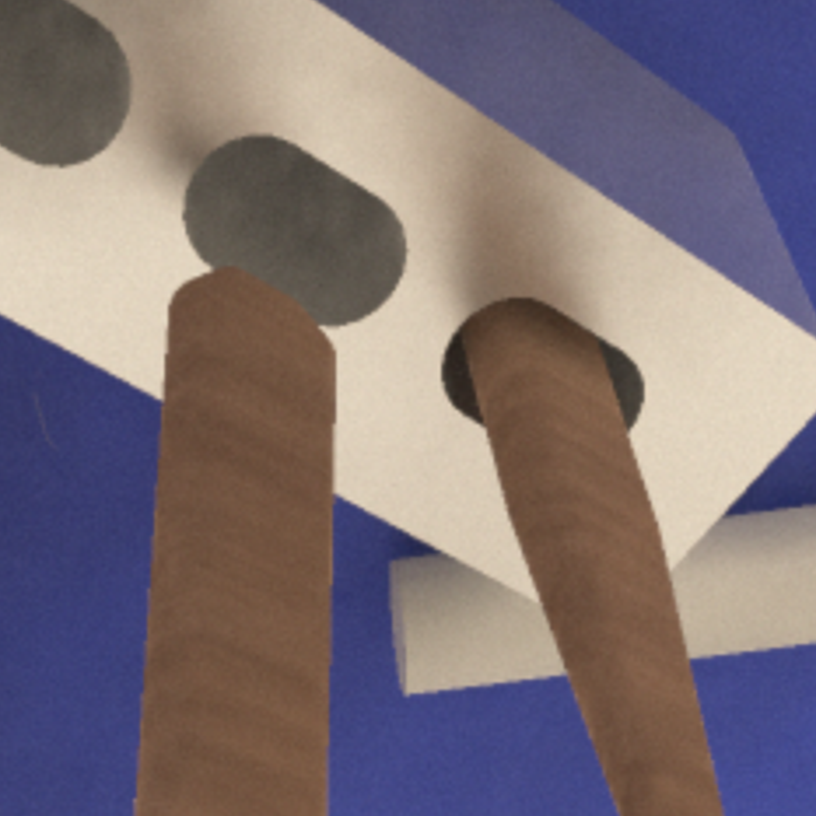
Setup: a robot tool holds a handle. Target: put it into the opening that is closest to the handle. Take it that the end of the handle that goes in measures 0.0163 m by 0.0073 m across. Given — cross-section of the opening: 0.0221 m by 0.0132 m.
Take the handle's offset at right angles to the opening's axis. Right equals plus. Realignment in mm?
4.7 mm
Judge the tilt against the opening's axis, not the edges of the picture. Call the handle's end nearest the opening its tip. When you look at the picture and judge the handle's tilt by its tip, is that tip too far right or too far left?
The tip is too far right.
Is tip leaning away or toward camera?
toward
